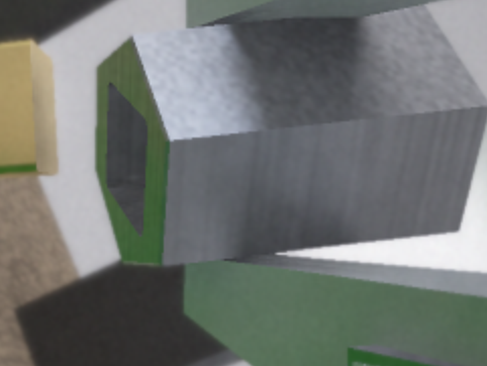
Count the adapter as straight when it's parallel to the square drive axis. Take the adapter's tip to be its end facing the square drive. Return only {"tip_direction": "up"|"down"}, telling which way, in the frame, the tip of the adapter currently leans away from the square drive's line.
{"tip_direction": "down"}
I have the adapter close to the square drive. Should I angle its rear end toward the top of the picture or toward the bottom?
Bottom
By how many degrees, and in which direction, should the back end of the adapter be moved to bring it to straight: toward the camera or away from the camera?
22°, toward the camera
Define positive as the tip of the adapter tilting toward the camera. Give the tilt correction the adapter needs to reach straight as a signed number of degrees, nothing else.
-22
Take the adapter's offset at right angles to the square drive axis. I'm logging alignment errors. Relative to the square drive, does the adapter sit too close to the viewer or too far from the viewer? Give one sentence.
It sits too far from the viewer.
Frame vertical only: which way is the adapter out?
Toward the bottom
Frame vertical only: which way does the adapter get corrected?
Toward the top
